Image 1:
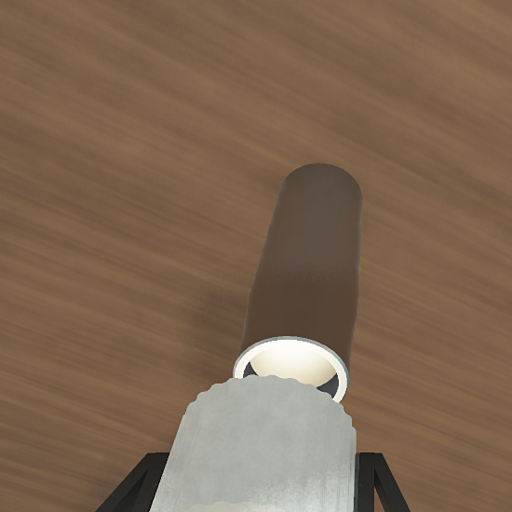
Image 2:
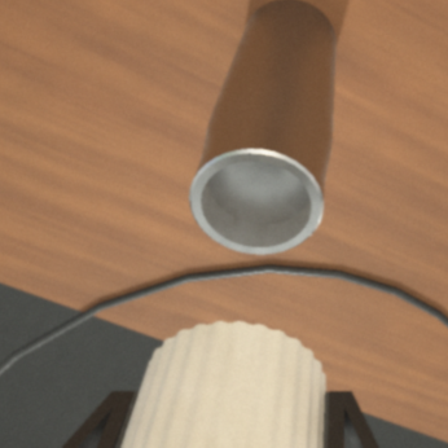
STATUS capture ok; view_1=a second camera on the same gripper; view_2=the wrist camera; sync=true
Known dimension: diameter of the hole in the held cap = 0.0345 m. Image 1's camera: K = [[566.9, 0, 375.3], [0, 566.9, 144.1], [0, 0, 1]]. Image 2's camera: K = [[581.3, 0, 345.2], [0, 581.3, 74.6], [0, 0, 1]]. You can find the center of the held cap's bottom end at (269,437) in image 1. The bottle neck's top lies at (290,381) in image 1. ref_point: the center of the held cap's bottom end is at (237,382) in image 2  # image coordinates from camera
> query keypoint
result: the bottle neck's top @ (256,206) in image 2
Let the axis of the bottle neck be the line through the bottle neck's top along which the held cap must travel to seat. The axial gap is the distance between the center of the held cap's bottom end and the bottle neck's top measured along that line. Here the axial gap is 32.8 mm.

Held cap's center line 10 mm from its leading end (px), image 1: (260,481)
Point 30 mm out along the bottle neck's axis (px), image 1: (274,484)
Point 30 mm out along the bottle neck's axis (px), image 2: (236,304)
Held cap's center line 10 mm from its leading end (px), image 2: (229,428)
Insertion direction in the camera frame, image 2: [0.00, -0.46, 0.89]
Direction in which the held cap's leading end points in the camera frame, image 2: [0.00, -0.46, 0.89]
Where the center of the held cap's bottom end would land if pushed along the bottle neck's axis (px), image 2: (257,266)
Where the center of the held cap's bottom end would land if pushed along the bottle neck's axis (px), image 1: (289,327)

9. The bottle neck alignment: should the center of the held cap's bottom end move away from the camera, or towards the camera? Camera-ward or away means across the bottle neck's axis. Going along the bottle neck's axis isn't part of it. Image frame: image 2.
Towards

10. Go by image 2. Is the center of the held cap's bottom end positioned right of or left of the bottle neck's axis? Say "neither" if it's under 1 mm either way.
Right

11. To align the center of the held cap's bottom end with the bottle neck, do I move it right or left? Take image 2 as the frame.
Left

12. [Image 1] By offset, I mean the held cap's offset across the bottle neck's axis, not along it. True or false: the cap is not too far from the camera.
True

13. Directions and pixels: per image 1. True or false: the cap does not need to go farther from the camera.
False
